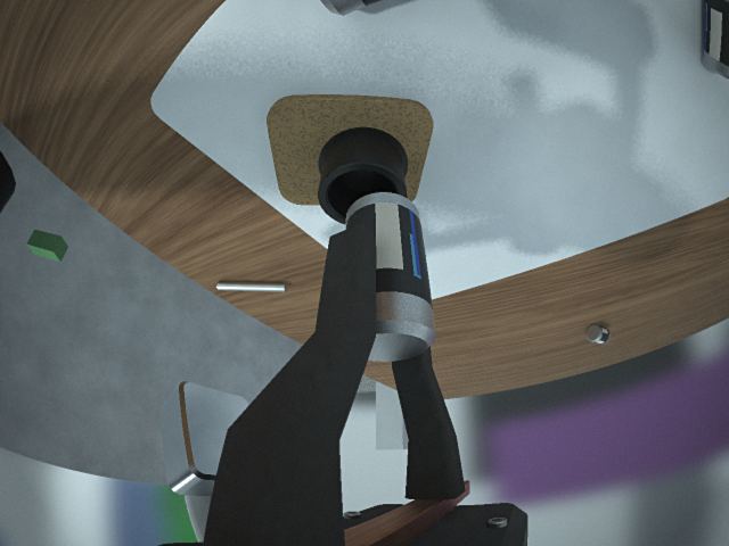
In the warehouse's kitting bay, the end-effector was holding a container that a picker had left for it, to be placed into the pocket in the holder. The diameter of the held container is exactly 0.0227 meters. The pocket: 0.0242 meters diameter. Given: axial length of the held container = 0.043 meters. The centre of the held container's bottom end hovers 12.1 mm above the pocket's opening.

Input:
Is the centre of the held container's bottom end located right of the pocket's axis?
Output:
yes

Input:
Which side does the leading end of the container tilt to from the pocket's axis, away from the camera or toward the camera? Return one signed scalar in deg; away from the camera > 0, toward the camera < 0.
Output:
3

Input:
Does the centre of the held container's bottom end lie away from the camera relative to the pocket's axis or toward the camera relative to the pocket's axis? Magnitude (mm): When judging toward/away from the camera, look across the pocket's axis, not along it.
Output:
toward, 3.7 mm

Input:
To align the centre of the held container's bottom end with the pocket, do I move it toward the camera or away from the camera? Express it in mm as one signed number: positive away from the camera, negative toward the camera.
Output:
3.7

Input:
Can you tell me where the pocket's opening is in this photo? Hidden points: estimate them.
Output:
[362, 198]

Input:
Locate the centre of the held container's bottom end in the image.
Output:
[382, 216]

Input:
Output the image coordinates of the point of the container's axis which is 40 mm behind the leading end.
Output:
[386, 337]

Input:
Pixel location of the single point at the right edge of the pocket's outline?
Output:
[396, 198]

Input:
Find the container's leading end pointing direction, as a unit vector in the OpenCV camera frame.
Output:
[0.00, -0.83, 0.56]

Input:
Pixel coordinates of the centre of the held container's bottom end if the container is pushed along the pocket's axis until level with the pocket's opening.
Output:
[381, 190]

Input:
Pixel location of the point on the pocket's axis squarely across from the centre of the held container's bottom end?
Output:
[361, 224]
